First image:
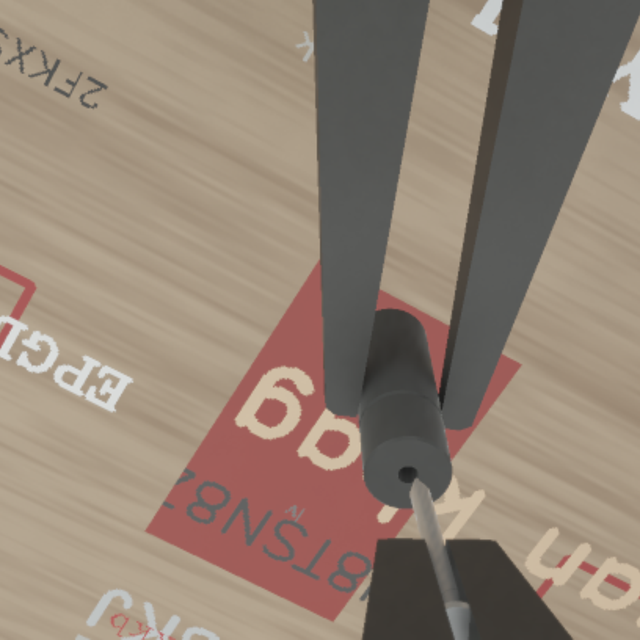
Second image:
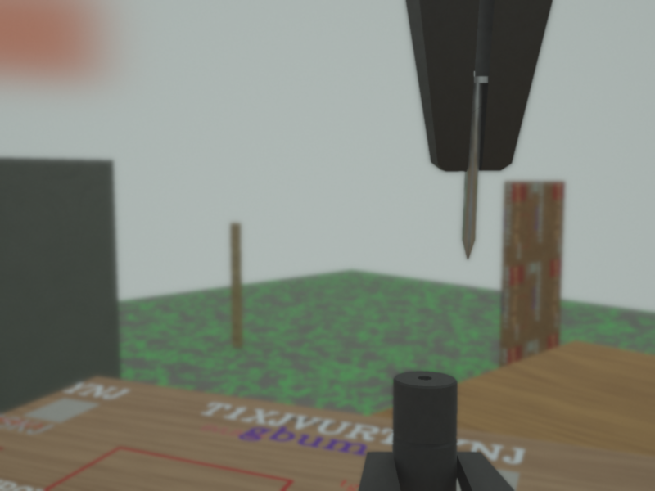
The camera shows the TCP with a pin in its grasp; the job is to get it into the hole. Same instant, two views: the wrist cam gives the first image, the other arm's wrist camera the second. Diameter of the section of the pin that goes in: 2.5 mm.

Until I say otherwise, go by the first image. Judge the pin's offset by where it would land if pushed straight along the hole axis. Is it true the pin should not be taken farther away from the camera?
No

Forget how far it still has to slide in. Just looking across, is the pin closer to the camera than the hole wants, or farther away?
closer

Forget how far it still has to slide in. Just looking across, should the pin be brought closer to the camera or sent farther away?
farther away

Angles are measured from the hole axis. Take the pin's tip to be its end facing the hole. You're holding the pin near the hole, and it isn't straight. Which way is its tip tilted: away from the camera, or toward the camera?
away

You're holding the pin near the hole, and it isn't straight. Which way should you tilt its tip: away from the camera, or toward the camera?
toward

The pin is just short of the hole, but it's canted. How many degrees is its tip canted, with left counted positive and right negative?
+3°
